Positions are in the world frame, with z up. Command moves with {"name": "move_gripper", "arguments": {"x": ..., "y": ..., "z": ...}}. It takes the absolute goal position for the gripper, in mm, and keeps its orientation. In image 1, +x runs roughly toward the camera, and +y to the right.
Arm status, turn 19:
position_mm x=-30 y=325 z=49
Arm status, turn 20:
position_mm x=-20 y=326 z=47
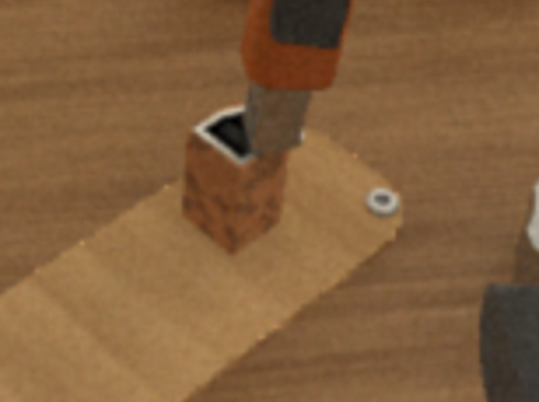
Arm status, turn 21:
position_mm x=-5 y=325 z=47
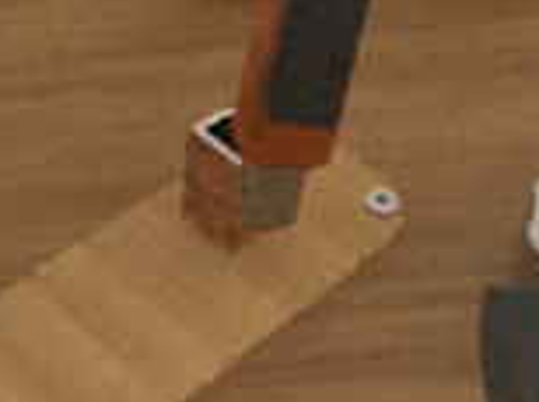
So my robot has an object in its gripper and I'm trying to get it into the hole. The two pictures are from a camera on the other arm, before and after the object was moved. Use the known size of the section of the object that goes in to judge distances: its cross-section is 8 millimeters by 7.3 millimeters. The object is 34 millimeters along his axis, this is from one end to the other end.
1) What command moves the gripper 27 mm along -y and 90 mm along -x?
{"name": "move_gripper", "arguments": {"x": -95, "y": 298, "z": 47}}
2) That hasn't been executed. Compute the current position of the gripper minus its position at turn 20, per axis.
x=15 y=-1 z=0
